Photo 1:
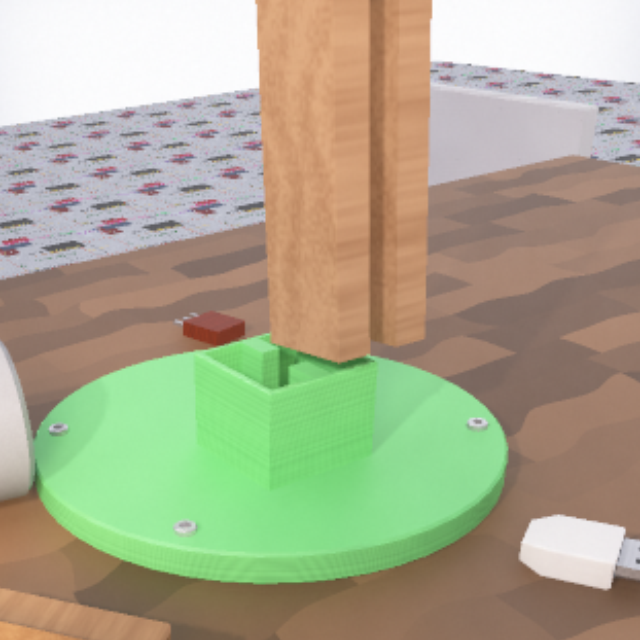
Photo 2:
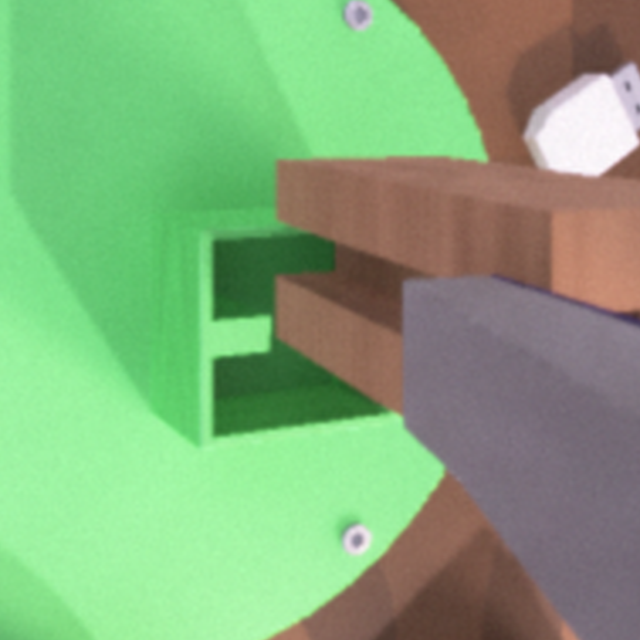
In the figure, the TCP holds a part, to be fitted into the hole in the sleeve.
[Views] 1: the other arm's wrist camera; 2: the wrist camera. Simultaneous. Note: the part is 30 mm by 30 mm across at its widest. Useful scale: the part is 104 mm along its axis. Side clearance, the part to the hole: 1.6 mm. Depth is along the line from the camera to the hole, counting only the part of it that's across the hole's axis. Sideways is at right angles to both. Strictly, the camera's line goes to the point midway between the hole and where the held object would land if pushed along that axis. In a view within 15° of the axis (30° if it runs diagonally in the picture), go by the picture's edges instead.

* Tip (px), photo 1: (346, 340)
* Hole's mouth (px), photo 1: (284, 356)
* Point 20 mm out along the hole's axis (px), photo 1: (285, 287)
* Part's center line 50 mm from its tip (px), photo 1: (344, 151)
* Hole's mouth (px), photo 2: (304, 330)
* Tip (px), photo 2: (360, 243)
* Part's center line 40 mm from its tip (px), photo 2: (447, 272)
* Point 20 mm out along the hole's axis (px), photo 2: (352, 351)
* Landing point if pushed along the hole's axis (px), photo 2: (351, 241)
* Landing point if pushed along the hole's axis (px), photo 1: (345, 353)
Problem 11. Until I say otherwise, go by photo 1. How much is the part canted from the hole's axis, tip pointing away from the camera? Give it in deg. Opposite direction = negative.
-5
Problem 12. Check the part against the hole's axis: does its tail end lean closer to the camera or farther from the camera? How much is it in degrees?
Farther, 5°
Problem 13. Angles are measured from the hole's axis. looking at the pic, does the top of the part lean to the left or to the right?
left
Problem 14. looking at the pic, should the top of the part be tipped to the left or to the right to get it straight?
right
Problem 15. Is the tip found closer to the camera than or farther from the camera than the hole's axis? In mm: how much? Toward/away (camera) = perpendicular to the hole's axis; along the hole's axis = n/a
Farther, 3 mm
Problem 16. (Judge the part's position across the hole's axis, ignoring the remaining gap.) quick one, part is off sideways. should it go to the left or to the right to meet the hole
to the left
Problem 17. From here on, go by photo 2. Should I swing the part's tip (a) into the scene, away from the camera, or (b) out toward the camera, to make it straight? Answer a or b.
b
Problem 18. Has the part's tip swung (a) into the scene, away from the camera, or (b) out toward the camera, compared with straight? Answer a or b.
a
